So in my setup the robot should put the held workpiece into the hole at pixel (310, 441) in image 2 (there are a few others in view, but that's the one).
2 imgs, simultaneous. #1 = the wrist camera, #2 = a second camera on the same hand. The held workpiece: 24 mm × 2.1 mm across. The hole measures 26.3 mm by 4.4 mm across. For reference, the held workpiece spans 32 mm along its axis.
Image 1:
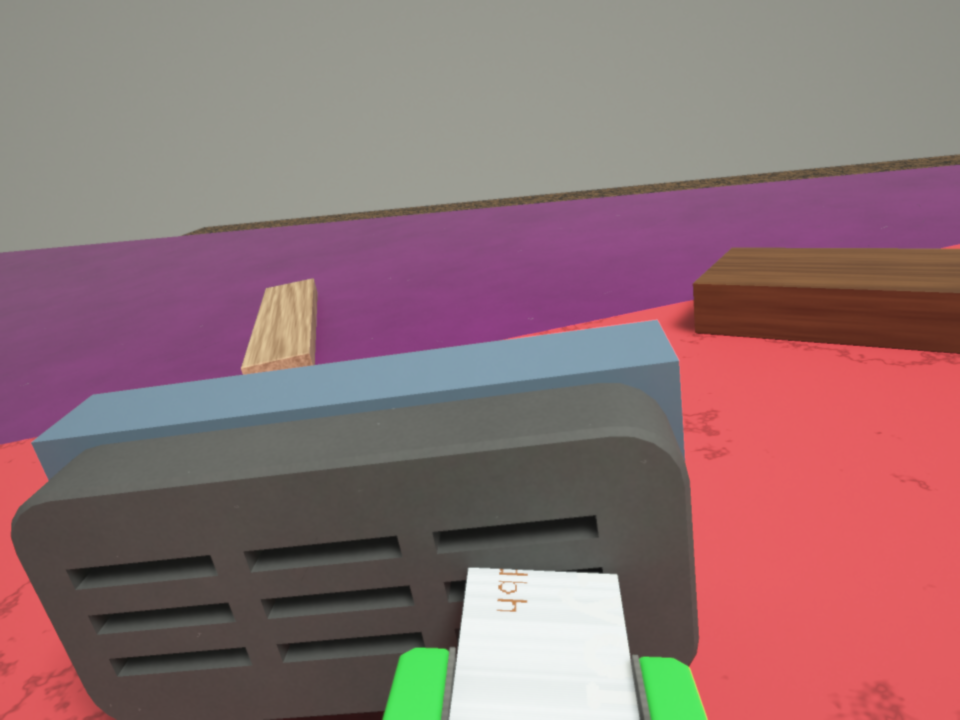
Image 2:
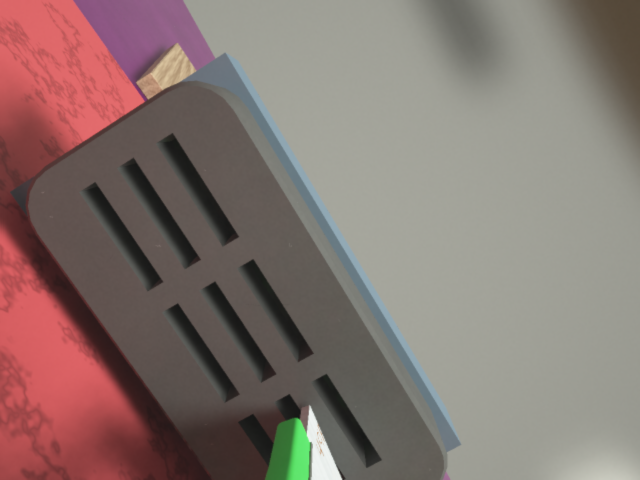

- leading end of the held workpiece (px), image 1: (542, 575)
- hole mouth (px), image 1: (523, 585)
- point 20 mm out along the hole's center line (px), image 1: (524, 683)
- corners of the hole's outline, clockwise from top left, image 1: (443, 581), (602, 566), (605, 588), (448, 602)
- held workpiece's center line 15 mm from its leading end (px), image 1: (543, 647)
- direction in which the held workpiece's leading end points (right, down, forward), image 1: [0.07, -0.41, 0.91]
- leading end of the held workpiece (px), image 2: (324, 449)
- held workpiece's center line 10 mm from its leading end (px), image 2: (323, 473)
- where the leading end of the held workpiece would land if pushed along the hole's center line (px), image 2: (324, 448)
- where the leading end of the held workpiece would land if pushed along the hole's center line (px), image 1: (542, 573)
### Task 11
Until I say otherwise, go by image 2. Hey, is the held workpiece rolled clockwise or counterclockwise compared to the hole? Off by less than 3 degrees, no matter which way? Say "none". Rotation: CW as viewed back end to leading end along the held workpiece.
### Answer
clockwise
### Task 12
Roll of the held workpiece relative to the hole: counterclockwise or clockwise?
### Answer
clockwise
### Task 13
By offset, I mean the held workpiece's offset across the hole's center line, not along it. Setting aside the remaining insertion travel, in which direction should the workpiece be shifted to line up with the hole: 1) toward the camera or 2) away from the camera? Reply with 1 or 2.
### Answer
1
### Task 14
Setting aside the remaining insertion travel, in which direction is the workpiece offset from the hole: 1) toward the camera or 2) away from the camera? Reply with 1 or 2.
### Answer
2
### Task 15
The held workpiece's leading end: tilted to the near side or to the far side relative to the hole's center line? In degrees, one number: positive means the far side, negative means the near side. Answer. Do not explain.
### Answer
1
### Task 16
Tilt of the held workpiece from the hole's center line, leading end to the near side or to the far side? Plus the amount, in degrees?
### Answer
1 degree to the far side
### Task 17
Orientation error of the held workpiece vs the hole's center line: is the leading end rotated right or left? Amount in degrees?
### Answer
1 degree right
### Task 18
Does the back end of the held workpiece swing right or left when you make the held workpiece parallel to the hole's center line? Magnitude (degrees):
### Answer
1 degree right
